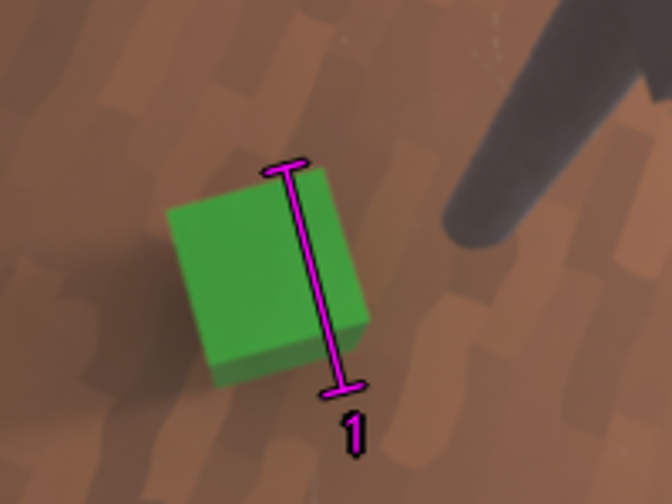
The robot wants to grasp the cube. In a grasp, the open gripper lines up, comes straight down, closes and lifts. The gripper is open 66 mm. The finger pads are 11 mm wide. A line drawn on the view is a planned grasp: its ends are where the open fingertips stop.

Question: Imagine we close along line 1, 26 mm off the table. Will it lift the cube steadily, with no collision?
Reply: Yes.
